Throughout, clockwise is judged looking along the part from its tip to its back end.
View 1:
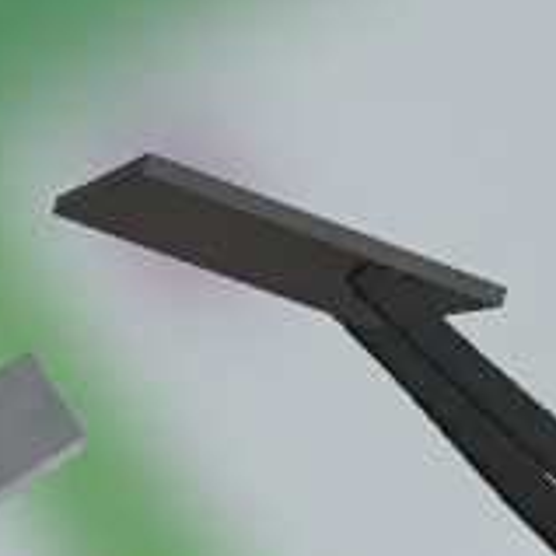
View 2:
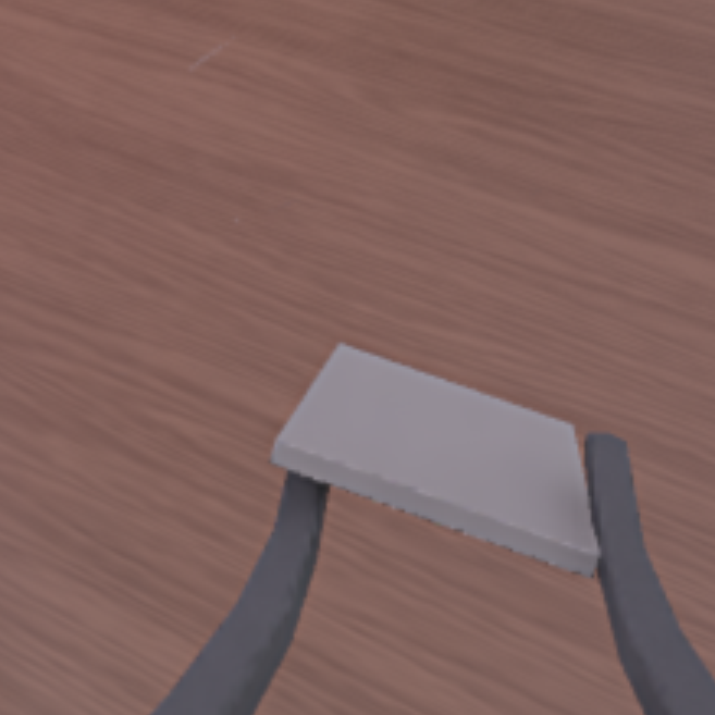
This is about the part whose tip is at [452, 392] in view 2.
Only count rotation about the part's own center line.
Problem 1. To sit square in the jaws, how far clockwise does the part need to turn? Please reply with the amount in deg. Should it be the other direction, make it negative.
17
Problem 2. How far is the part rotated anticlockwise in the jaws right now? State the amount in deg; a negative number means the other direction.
17
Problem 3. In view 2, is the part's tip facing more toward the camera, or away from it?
Away
